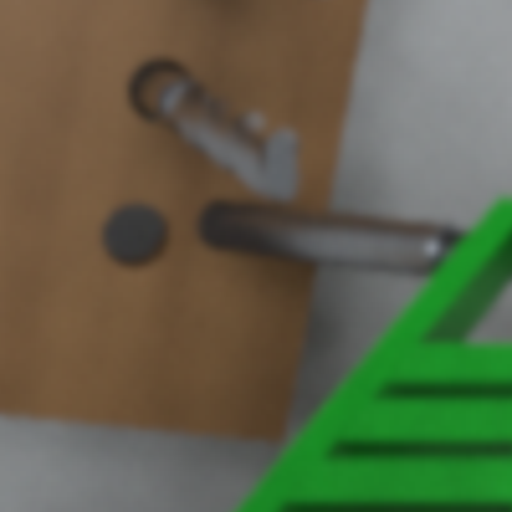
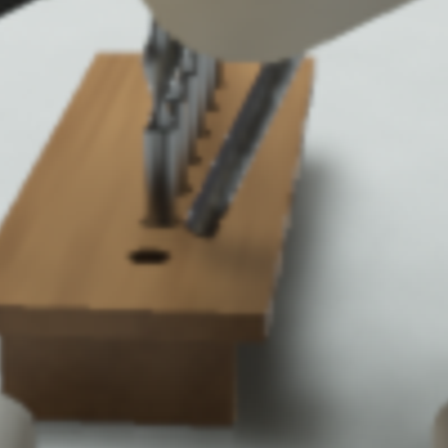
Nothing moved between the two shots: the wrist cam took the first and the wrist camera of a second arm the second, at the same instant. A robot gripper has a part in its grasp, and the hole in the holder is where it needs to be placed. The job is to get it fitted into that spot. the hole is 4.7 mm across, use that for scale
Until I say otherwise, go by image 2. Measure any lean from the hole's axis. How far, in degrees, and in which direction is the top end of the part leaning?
26° to the right
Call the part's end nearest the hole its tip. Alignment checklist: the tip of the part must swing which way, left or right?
right
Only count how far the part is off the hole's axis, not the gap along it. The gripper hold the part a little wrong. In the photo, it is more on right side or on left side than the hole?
Right side
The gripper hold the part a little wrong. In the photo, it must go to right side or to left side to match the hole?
Left side
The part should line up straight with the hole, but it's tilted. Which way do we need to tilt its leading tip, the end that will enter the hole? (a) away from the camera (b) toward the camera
a
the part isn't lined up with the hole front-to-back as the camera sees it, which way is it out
back, away from the camera
